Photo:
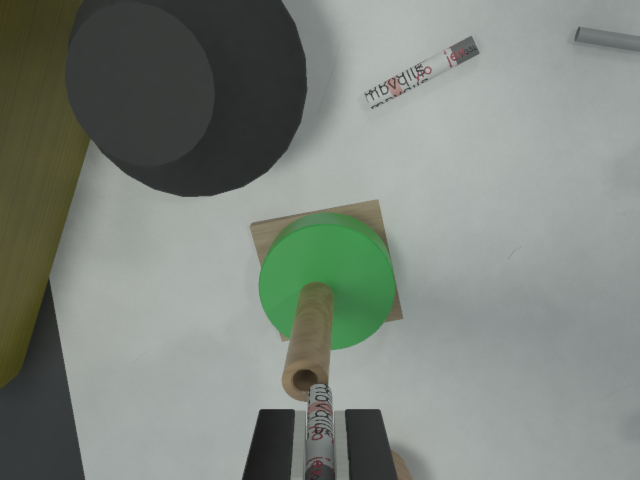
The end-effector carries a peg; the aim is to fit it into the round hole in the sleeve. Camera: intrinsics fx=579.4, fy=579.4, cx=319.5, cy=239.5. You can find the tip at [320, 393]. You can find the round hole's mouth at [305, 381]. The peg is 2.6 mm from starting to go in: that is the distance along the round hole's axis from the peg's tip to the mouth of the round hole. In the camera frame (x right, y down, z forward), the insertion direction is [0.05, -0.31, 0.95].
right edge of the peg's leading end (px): [332, 395]
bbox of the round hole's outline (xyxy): [292, 370, 317, 392]
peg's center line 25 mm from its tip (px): [320, 462]
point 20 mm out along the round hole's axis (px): [298, 430]
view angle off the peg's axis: 33 degrees
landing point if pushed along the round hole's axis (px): [320, 388]

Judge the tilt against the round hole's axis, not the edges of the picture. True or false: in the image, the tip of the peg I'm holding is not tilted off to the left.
False

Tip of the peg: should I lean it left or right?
Right.

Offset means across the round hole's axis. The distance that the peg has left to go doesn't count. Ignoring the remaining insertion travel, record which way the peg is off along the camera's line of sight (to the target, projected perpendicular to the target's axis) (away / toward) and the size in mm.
Away, 1.4 mm

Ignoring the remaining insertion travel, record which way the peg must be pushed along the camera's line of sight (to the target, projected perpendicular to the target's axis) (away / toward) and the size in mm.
Toward, 1.4 mm
